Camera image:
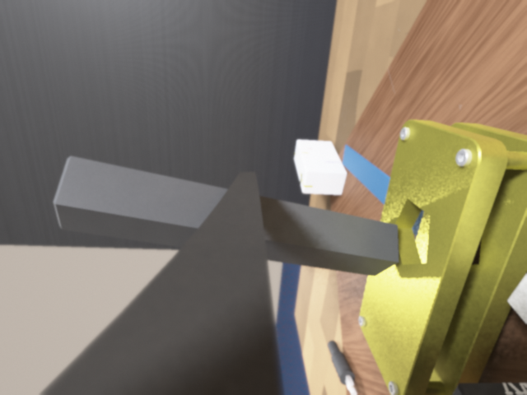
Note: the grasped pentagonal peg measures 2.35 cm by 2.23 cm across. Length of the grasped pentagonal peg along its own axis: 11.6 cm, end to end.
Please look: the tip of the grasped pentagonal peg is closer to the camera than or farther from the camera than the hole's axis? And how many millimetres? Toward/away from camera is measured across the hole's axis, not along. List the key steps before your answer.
Tip at [382, 247], hole at [410, 233]
Gap along the axis ≈ 3.2 mm
Pushed straight in, it lands at [390, 247]
Its miss has a component of 20.9 px farther from the camera
Scale that way ≈ 1.29 px/mm
Offset = 20.9 / 1.29 = 16.2 mm
Final answer: farther, 16.2 mm

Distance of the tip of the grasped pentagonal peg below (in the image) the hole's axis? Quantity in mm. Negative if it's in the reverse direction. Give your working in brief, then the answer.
Tip at [382, 247], hole at [410, 233]
Gap along the axis ≈ 3.2 mm
Pushed straight in, it lands at [390, 247]
Its miss has a component of 14.2 px down in the image
Scale that way ≈ 2.6 px/mm
Offset = 14.2 / 2.6 = 5.5 mm
Final answer: 5.5

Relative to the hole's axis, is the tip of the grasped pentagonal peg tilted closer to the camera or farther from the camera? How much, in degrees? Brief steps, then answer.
If it were straight, the grasped pentagonal peg would be seen about 65° from end-on
It's seen about 52° from end-on
Its back end leans 65 - 52 = 13° closer to the camera, so its tip points farther from the camera
Final answer: farther, 13 degrees

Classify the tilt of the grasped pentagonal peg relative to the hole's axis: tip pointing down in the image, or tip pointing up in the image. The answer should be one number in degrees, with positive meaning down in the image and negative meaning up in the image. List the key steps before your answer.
Tip at [382, 247]
50 mm back along its center line: [269, 226]
If it were straight, that would be at [261, 243]
The difference has a component of 17.1 px up in the image
At about 2.63 px/mm, that's 17.1 / 2.63 = 6.5 mm
Its back end leans asin(6.5 / 50) = 7° that way, so its tip points down in the image
Final answer: 7

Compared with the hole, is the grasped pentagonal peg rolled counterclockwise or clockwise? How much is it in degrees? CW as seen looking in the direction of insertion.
counterclockwise, 22 degrees

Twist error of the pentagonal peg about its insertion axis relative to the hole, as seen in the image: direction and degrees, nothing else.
counterclockwise 22°

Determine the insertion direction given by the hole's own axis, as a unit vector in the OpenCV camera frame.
[1.00, 0.04, 0.08]

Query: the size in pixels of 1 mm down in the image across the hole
2.8
